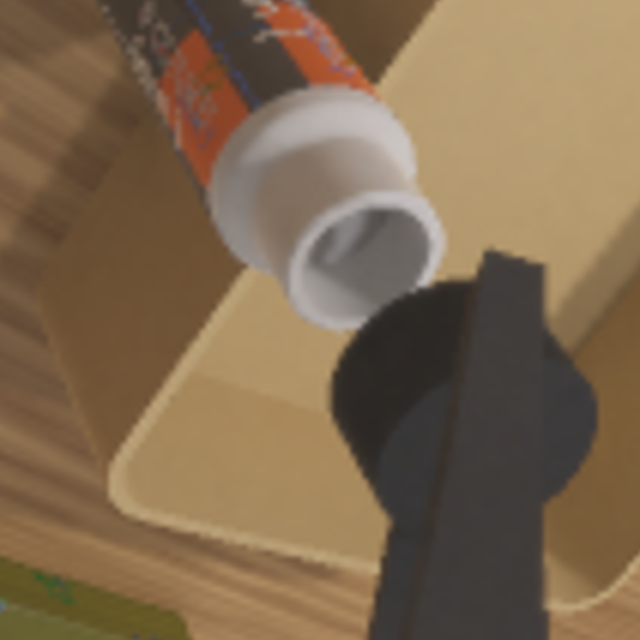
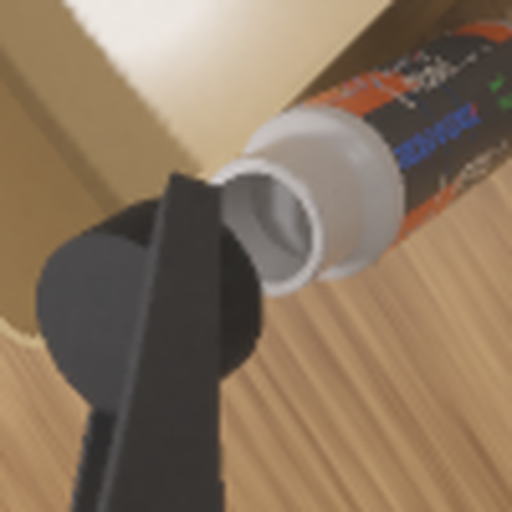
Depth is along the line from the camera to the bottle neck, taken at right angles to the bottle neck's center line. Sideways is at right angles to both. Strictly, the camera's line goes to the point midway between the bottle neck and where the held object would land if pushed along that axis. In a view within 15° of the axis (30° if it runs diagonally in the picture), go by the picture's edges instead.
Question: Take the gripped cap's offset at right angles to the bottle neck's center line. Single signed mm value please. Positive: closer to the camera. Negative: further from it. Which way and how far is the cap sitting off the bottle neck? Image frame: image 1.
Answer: 1.3
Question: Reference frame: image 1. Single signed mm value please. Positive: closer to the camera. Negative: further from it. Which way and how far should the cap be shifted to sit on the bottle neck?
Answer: -1.3
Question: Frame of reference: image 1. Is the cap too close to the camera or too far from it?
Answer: Too close
